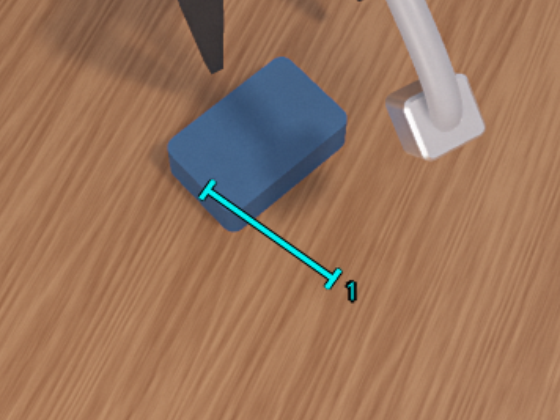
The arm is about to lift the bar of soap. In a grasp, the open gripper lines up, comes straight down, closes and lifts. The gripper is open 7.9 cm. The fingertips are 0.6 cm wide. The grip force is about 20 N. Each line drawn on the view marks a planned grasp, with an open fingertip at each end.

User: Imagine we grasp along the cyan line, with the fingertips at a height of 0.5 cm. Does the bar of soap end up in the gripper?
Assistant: No
